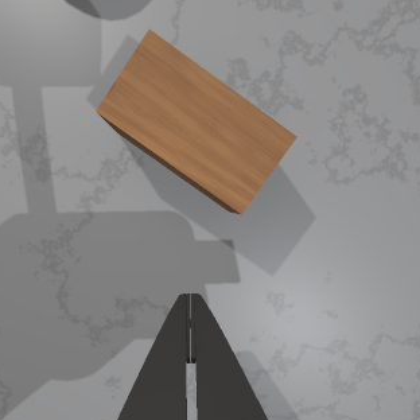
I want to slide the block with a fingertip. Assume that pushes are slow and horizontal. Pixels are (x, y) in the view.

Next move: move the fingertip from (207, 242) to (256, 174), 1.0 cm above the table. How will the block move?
It slides, and turns counterclockwise by about 25° (seen from above).

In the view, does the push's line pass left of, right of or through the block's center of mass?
Right of it

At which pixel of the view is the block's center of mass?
(195, 135)
